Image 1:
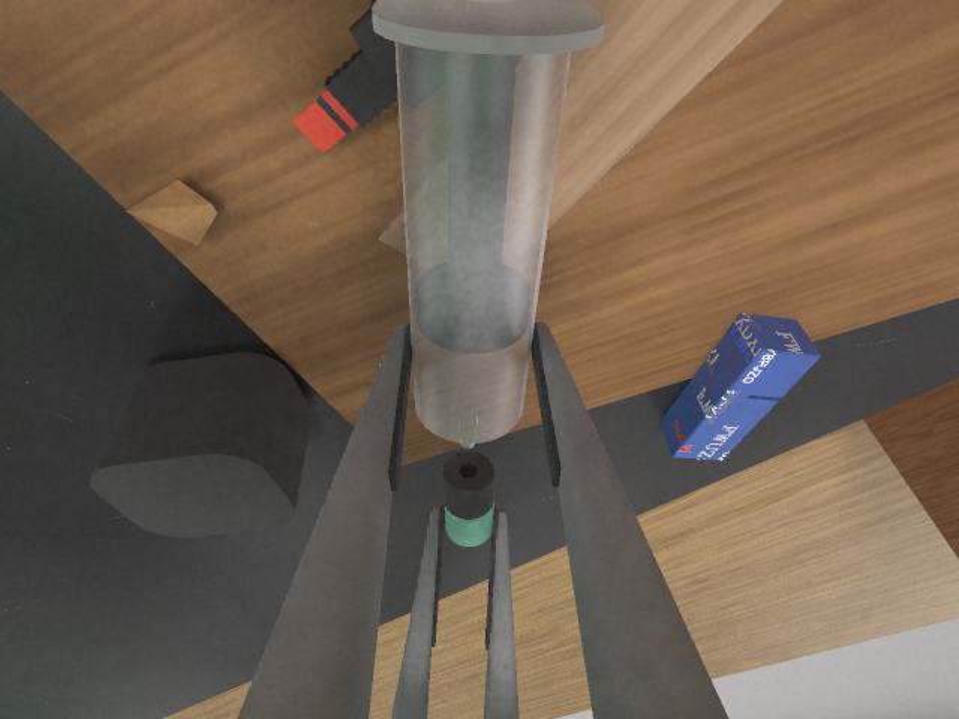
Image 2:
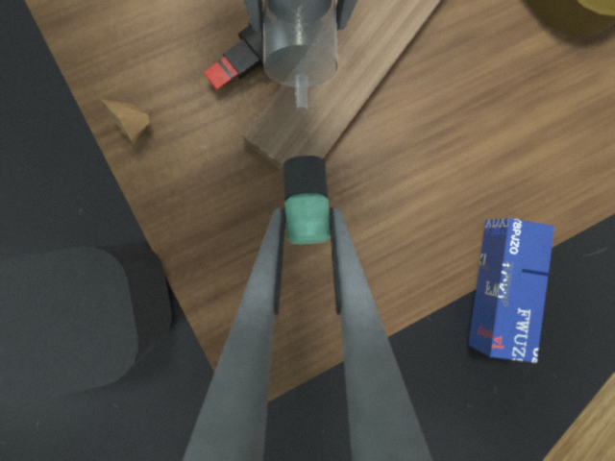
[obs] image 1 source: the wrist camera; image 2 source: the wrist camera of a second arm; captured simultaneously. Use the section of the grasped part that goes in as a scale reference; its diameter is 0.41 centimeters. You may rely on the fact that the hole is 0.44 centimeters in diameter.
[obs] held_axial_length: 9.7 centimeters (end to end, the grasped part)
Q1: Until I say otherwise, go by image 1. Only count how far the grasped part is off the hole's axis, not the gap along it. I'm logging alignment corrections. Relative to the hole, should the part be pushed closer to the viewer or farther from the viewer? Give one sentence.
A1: It should be pushed farther from the viewer.
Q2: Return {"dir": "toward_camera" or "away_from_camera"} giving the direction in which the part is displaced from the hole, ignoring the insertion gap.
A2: {"dir": "toward_camera"}
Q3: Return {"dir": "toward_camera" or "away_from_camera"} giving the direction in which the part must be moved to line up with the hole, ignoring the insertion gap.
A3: {"dir": "away_from_camera"}
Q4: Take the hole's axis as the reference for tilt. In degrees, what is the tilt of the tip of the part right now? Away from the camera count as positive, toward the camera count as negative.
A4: +2°
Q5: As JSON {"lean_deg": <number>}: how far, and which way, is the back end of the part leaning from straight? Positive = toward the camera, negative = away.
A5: {"lean_deg": 2}
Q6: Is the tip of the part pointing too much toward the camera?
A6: No
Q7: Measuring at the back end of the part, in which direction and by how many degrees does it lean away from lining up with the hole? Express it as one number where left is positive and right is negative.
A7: -2°
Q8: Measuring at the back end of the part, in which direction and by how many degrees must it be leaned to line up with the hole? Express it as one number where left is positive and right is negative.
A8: +2°
